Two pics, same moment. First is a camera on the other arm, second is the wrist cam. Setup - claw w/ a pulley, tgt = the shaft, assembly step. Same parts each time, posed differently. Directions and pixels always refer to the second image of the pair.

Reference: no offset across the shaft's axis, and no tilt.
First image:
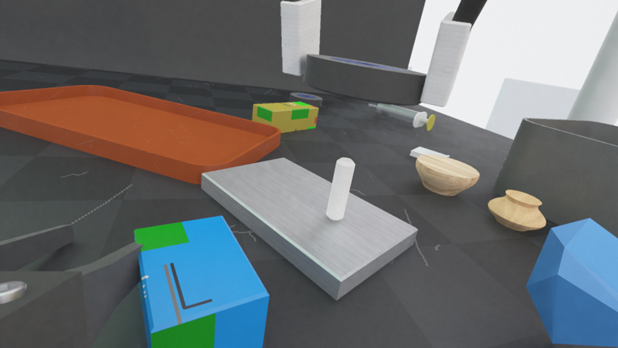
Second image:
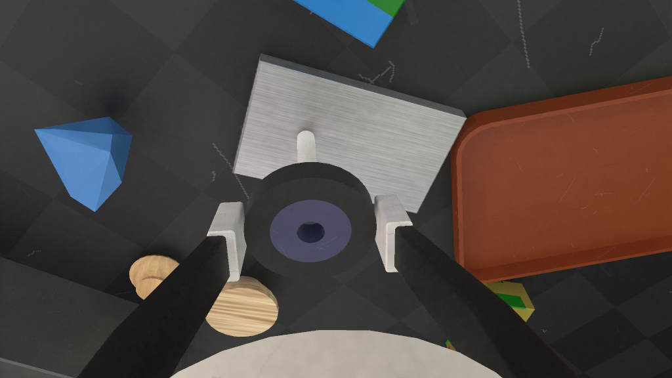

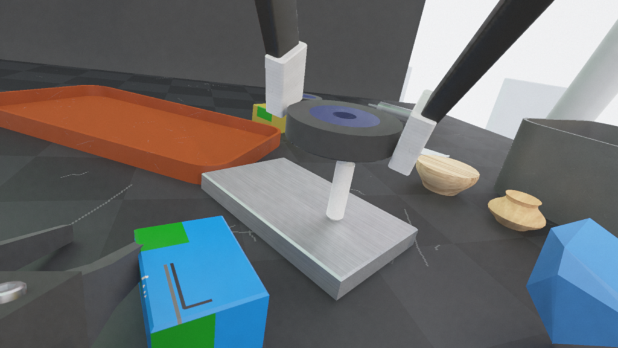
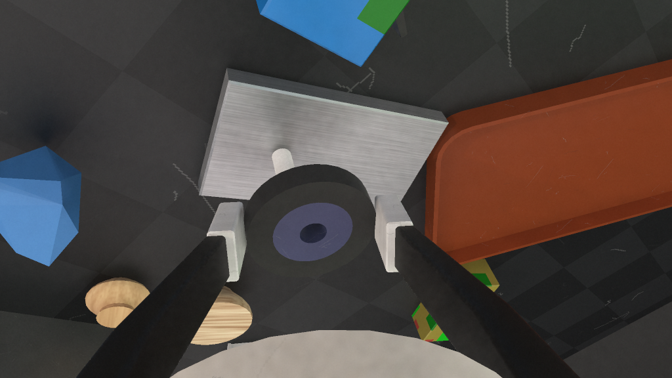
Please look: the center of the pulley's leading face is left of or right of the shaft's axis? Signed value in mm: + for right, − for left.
4
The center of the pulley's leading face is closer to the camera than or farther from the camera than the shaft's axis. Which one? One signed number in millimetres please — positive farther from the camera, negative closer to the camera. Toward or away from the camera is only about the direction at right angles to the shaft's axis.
-1

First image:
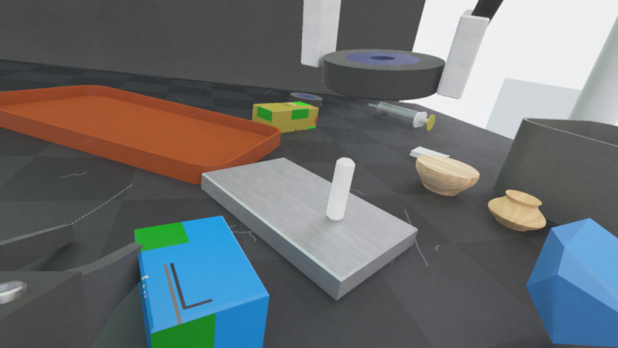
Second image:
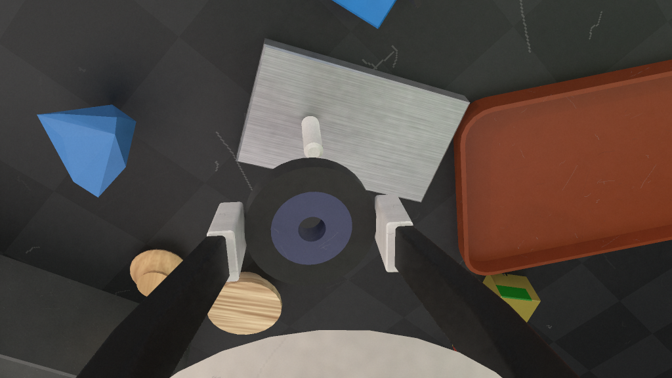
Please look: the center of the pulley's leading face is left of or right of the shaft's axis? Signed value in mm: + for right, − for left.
-5
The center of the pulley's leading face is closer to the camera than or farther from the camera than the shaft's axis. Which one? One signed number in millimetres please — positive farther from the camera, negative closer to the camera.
9

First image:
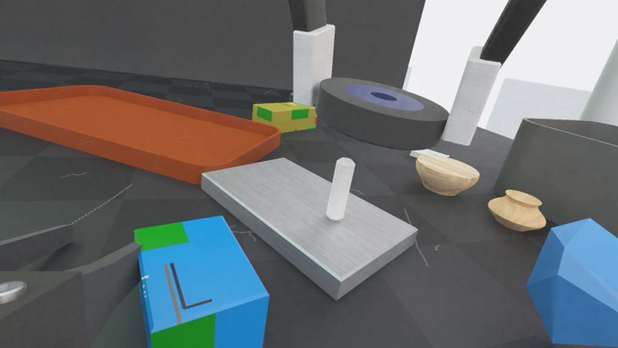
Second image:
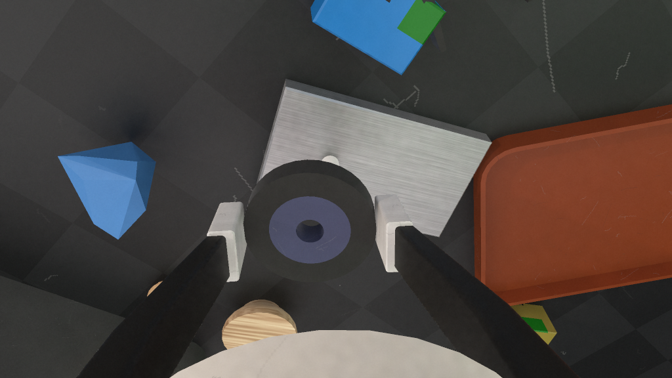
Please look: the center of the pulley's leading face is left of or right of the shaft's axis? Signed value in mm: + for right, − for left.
-10
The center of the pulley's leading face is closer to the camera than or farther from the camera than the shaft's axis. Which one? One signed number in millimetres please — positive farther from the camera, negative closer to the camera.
-8

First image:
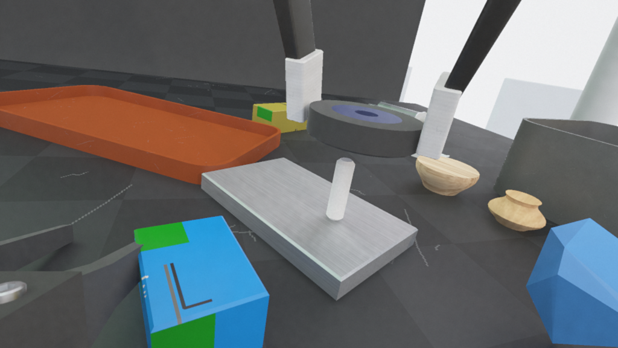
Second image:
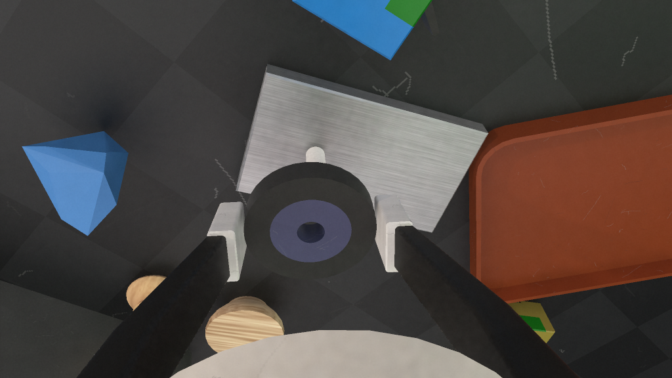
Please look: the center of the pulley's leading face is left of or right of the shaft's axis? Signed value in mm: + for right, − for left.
-4
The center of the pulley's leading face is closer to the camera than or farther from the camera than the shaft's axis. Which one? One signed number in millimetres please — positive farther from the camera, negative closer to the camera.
2

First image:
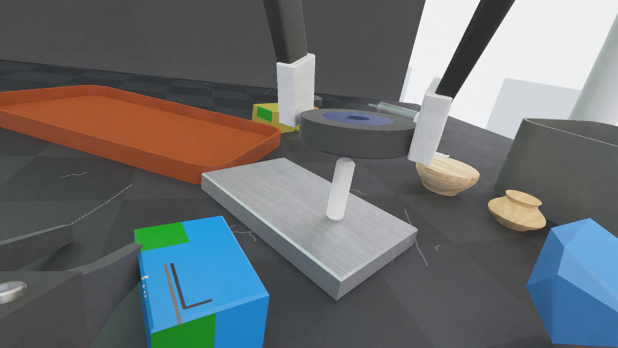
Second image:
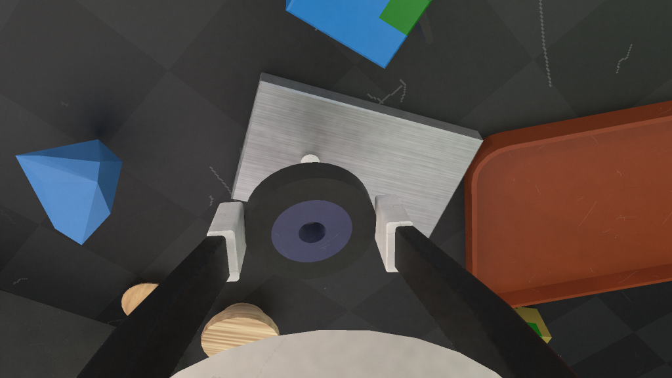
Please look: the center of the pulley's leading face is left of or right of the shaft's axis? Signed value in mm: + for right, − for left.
-2
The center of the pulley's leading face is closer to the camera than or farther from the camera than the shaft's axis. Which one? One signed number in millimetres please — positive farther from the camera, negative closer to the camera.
0
